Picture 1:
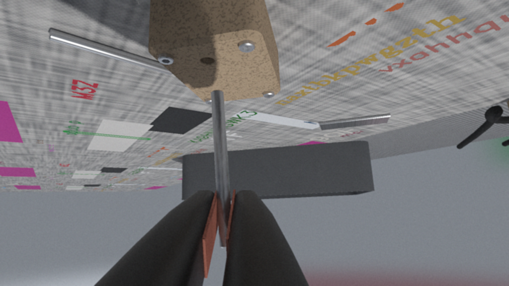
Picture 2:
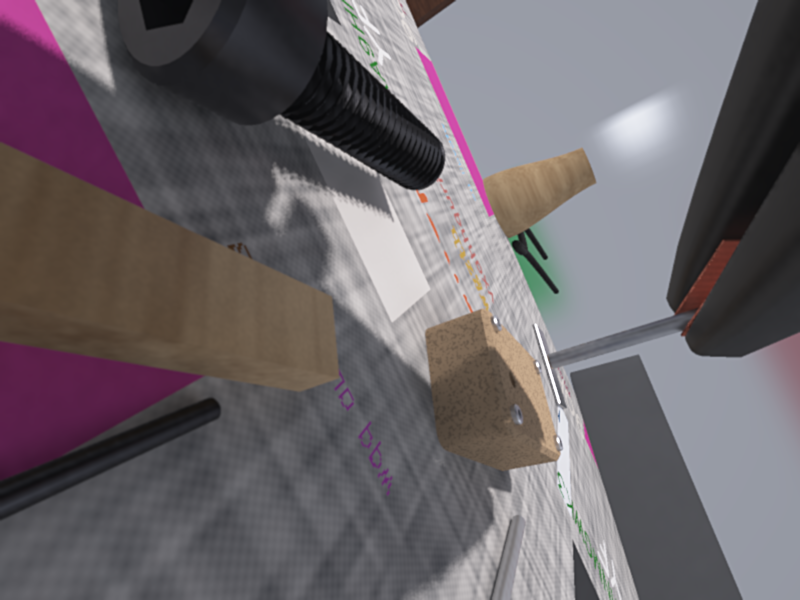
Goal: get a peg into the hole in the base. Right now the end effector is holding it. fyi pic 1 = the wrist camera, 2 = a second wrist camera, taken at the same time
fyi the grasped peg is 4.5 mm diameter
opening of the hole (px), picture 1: (207,61)
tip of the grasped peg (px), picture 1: (217,91)
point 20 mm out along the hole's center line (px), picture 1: (207,114)
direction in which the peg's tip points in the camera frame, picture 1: [-0.08, -0.98, 0.18]
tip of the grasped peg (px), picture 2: (549,362)
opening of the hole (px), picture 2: (512,379)
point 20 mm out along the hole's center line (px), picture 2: (581,360)
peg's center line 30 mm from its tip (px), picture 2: (660,328)
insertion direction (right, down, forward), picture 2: [-0.84, 0.34, 0.42]
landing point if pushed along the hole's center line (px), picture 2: (512,372)
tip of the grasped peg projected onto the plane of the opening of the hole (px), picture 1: (216,62)

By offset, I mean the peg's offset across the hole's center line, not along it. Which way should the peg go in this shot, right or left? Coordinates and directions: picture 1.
It should go left.

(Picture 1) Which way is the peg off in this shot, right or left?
It's off to the right.

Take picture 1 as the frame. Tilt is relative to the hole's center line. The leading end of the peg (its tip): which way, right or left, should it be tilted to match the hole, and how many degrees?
Right, 2.6°

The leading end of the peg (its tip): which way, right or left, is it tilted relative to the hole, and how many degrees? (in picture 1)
Left, 2.6°

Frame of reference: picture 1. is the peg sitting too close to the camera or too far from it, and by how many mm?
too far from the camera, 0.6 mm

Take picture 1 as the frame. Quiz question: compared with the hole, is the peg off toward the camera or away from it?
Away from it

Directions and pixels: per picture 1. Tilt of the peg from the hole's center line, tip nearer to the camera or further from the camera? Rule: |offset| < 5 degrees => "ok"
ok

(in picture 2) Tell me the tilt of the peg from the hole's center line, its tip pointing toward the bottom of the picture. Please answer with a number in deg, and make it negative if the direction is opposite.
0.9

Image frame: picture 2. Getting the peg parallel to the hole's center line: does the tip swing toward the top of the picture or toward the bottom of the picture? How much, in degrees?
up, 0.9 degrees
